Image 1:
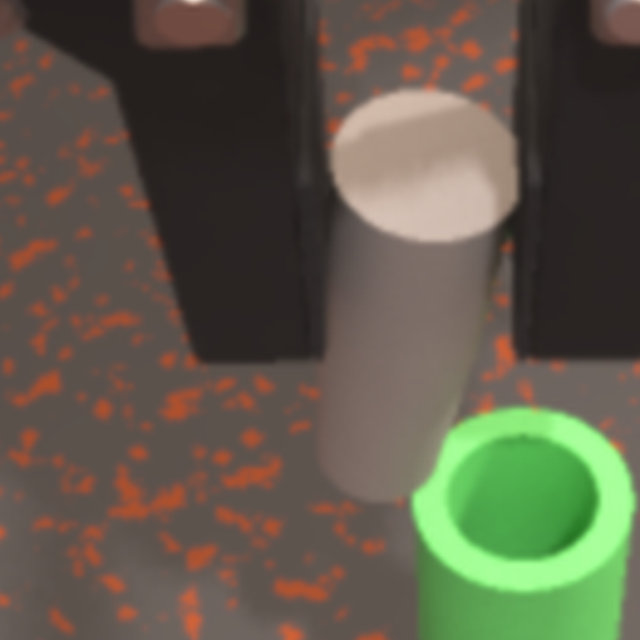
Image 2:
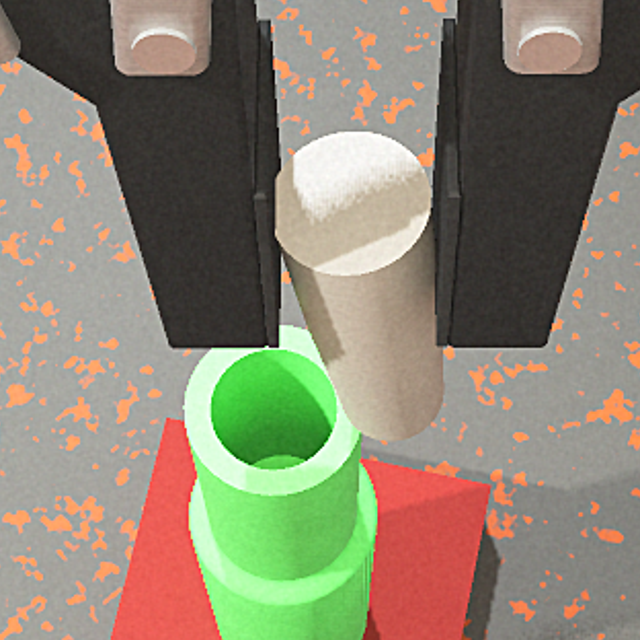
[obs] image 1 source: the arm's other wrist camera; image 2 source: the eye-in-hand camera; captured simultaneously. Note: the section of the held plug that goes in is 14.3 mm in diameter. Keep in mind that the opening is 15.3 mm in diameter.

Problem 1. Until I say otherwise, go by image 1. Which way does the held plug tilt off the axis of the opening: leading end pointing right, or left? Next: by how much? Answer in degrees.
Left, 7°

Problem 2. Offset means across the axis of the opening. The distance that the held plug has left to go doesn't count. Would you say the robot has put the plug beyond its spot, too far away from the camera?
Yes

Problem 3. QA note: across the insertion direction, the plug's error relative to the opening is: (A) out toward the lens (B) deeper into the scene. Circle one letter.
B

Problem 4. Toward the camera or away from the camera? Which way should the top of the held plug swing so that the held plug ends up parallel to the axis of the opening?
Away
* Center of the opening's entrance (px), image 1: (523, 497)
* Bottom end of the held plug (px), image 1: (378, 448)
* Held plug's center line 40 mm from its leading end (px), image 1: (422, 193)
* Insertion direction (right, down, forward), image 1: [0.02, 0.54, 0.84]
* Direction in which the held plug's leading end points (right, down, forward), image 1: [-0.10, 0.47, 0.88]
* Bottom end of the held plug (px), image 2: (392, 393)
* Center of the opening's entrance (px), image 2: (273, 408)
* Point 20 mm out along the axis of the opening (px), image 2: (268, 350)
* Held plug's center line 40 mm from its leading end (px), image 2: (354, 223)
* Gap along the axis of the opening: 8 mm
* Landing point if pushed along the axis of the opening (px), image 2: (390, 414)
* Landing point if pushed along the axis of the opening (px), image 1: (381, 493)
